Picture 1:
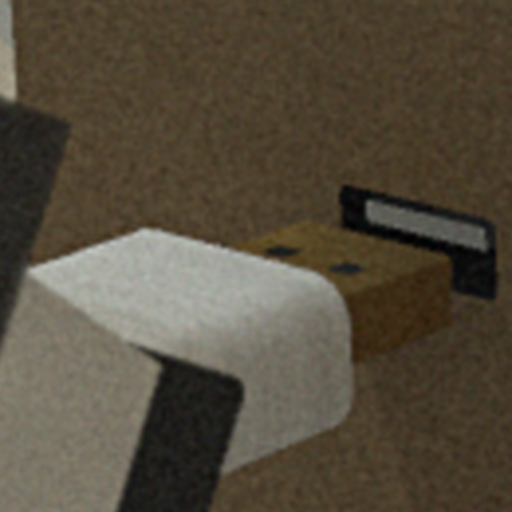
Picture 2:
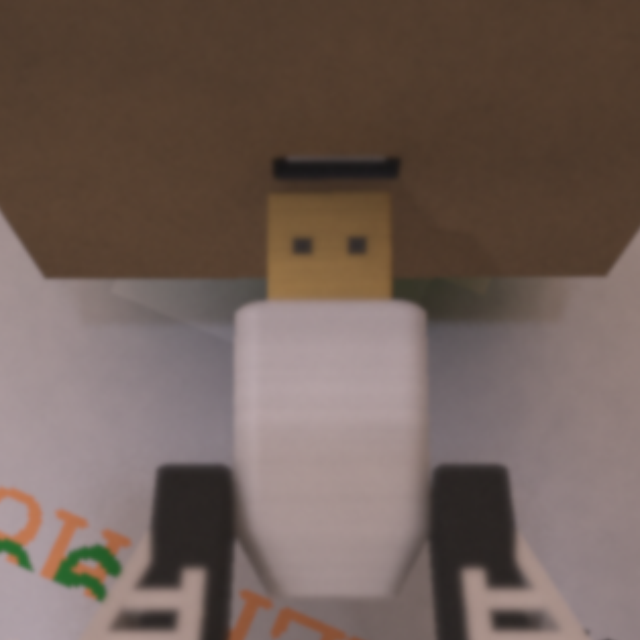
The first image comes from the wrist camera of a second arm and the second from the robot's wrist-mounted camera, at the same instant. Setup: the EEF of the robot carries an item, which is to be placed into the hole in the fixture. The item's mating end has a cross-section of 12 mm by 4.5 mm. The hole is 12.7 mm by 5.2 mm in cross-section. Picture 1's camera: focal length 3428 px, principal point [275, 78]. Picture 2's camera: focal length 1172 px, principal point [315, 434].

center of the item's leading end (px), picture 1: [379, 271]
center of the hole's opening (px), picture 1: [417, 242]
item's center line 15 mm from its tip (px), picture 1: [206, 337]
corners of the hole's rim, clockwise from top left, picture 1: [339, 182], [496, 220], [497, 303], [341, 262]
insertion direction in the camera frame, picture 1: [0.69, -0.22, 0.69]
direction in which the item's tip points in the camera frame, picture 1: [0.69, -0.22, 0.69]
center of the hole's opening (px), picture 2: [336, 168]
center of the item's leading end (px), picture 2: [329, 200]
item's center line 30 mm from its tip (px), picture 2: [331, 497]
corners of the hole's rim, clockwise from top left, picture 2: [271, 157], [402, 156], [398, 179], [273, 180]
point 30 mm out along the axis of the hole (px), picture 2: [339, 466]
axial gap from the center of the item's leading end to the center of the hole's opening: 0.27 cm
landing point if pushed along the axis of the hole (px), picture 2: [329, 174]
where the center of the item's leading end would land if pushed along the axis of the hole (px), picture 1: [408, 260]
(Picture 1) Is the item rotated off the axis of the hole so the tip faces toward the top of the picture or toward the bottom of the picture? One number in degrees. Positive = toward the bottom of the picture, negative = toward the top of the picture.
0.0
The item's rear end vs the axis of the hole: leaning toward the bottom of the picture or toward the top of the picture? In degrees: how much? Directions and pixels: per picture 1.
0.0°
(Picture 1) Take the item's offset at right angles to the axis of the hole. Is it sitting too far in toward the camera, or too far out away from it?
Too far out away from it
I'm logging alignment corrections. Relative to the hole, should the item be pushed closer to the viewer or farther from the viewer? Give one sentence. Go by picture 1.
It should be pushed closer to the viewer.
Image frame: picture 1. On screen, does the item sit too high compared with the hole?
No
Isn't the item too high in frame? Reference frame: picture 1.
No
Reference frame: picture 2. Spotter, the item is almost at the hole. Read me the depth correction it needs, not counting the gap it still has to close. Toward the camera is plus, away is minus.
+1.3 mm
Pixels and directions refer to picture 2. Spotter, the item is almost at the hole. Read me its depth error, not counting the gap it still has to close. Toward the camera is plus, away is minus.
-1.3 mm
